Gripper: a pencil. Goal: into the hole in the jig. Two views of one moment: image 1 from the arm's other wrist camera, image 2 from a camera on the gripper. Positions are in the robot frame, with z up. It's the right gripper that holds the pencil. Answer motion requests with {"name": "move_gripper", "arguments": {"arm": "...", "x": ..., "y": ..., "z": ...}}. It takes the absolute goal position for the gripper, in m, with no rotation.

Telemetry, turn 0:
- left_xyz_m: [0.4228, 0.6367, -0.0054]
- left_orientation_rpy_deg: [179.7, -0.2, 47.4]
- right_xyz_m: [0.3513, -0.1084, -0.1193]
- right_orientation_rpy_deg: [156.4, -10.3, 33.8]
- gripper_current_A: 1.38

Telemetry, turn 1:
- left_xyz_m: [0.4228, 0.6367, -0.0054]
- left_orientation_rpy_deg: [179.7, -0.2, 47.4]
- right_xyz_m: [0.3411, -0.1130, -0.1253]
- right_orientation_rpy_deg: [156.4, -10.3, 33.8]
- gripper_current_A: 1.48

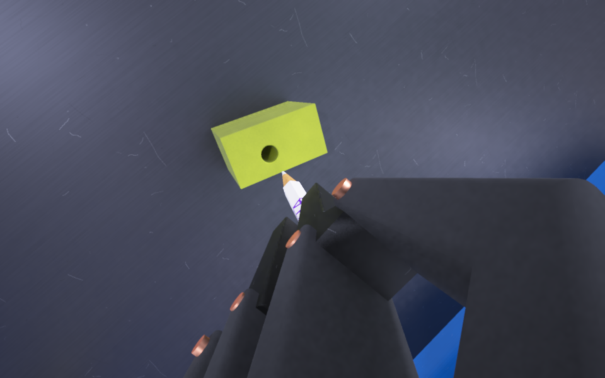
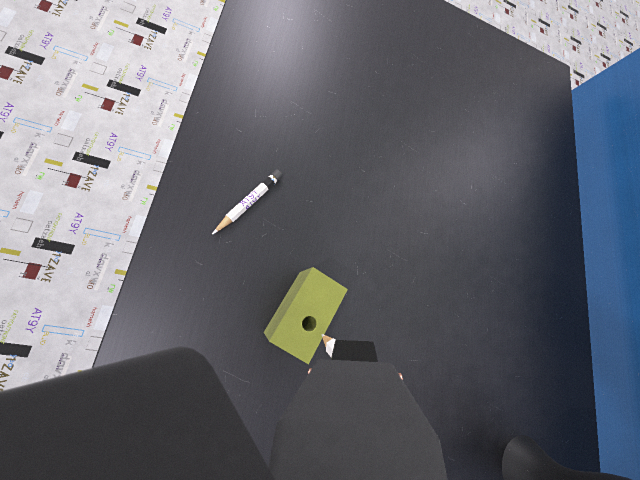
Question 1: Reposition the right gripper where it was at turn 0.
{"name": "move_gripper", "arguments": {"arm": "right", "x": 0.3513, "y": -0.1084, "z": -0.1193}}

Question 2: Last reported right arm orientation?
[156.4, -10.3, 33.8]

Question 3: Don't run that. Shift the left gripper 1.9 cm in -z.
{"name": "move_gripper", "arguments": {"arm": "left", "x": 0.4228, "y": 0.6367, "z": -0.0244}}
